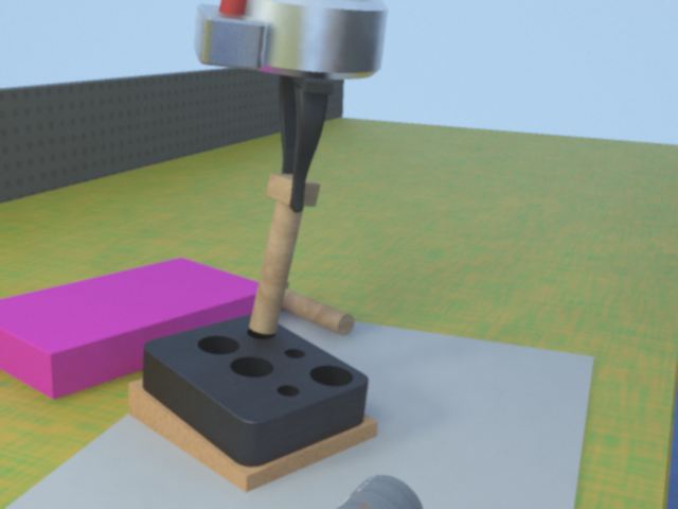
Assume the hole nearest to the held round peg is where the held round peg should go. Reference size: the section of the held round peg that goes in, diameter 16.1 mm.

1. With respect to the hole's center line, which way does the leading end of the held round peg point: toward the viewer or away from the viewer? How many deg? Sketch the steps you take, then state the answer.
If it were straight, the held round peg would be seen about 65° from end-on
It's seen about 71° from end-on
Its rear end leans 71 - 65 = 6° away from the viewer, so its leading end points toward the viewer
Answer: Toward, 6°
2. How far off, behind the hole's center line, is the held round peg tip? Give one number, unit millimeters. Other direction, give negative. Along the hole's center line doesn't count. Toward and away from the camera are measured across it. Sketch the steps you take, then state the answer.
Leading end at (262,328), hole at (261,333)
Gap along the axis ≈ 1.5 mm
Pushed straight in, it lands at (262,331)
Its miss has a component of 2.0 px away from the viewer
Scale that way ≈ 0.74 px/mm
Offset = 2.0 / 0.74 = 2.7 mm
Answer: +2.7
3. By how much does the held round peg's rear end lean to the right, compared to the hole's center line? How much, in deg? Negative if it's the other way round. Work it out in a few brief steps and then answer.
Leading end at (262,328)
50 mm back along its center line: (280,247)
If it were straight, that would be at (269,248)
The difference has a component of 11.0 px to the right
At about 1.76 px/mm, that's 11.0 / 1.76 = 6.2 mm
Its rear end leans asin(6.2 / 50) = 7° that way, so its leading end points to the left
Answer: +7
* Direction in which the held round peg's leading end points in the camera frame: [-0.22, 0.95, 0.23]
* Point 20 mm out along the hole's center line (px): (263,301)
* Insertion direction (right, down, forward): [-0.10, 0.93, 0.35]
